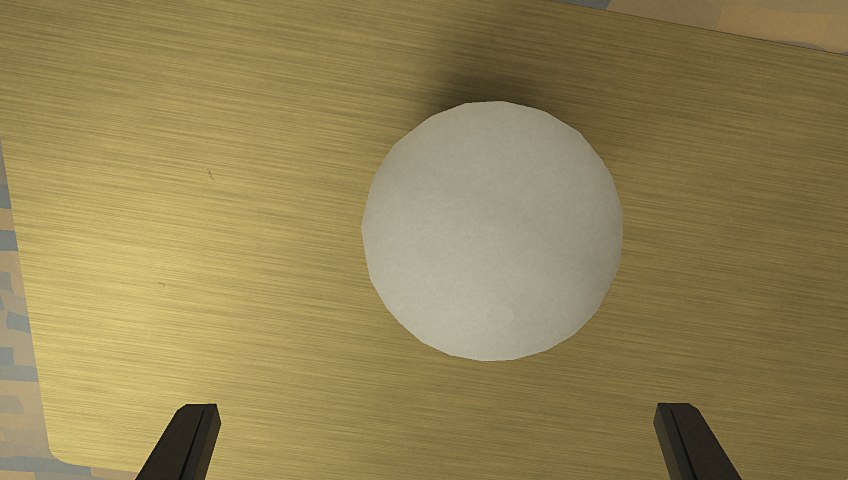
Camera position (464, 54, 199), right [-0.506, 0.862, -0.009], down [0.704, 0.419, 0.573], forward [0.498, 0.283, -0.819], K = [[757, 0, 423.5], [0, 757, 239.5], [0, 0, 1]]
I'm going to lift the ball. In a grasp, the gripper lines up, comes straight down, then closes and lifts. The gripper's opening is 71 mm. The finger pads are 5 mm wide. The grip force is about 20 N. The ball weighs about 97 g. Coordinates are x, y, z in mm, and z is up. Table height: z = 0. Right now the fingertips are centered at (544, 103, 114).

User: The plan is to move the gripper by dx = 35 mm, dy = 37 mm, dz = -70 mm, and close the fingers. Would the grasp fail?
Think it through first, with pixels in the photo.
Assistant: Open fingertips: (358, 340) and (615, 339)
Their height above the table: 43 mm
Way in: clear.
The fingers overlap it by 11 mm from their tips.
They only catch its edge, so the first finger pushes it aside.
Answer: Yes
